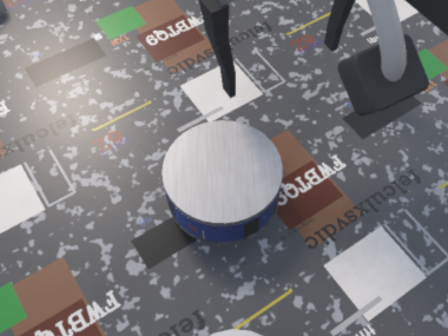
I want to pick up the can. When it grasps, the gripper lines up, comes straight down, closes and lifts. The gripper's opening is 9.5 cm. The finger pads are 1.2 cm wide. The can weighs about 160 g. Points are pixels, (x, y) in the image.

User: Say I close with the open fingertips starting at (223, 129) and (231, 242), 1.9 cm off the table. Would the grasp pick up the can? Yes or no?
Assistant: Yes
